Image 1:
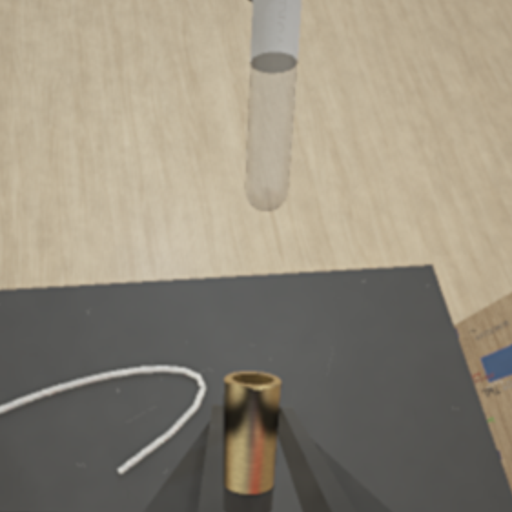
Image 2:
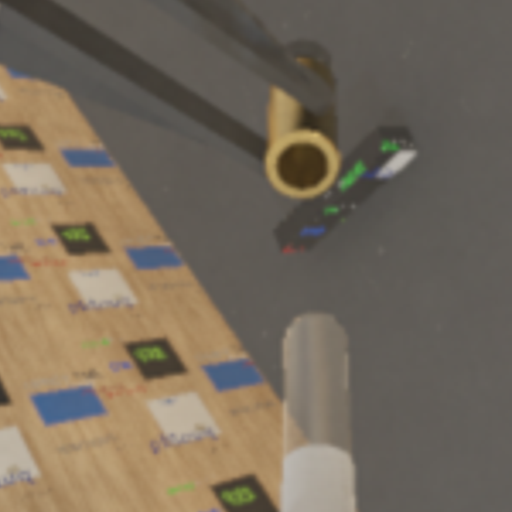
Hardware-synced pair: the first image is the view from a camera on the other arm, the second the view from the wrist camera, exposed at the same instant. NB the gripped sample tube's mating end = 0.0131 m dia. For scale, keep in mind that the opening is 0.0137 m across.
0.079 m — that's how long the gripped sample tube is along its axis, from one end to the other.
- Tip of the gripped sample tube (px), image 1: (265, 211)
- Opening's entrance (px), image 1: (252, 378)
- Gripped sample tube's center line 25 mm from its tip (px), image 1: (270, 119)
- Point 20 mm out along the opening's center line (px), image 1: (256, 317)
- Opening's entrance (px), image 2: (302, 166)
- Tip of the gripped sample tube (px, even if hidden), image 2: (315, 322)
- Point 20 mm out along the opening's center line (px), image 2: (302, 216)
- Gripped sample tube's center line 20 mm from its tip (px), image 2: (316, 391)
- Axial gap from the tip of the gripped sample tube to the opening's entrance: 51.5 mm
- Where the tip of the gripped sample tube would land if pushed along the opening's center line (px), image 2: (313, 181)
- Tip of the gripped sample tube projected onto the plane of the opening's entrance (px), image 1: (256, 375)

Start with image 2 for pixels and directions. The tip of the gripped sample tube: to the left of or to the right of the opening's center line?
Right

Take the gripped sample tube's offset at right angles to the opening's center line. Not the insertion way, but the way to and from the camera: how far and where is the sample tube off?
4.2 mm too far from the camera

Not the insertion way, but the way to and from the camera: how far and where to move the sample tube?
4.2 mm closer to the camera

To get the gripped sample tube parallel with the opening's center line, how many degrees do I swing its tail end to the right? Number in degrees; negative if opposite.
0
